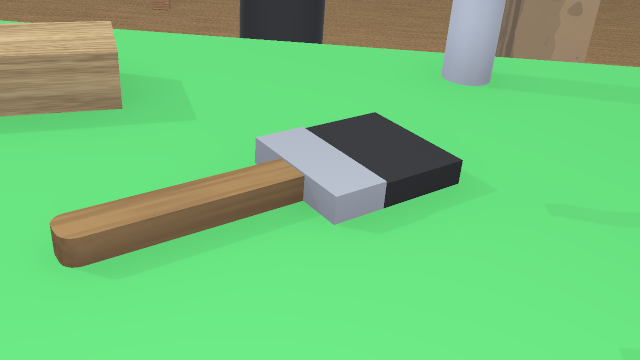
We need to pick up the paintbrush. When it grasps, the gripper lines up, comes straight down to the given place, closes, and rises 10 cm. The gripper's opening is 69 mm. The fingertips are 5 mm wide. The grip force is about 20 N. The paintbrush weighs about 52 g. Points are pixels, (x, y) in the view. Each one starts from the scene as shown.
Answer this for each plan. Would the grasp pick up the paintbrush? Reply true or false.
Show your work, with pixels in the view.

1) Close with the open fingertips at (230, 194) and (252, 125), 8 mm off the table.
Way in: a finger hits the paintbrush at (222, 184).
Answer: false

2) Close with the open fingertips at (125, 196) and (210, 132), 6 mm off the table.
Way in: clear.
Between the pads: nothing. They close 11 mm to the side of it.
Answer: false
